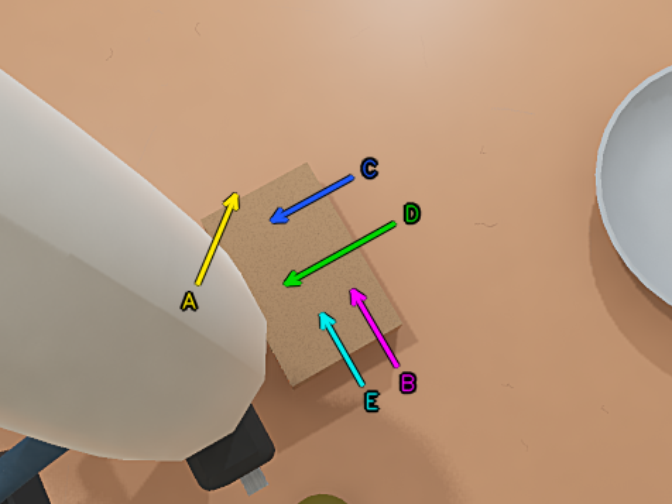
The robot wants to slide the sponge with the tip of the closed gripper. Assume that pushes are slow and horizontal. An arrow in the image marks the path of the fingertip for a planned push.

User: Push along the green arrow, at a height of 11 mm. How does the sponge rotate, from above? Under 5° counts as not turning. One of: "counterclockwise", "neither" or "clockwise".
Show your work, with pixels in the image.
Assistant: The push goes from (393, 223) to (286, 283).
In the image, it goes mostly left.
The center of mass is at (300, 275).
The push's line passes through the center of mass.
Pushing left, through the center of mass, slides it with almost no turn.
Answer: neither
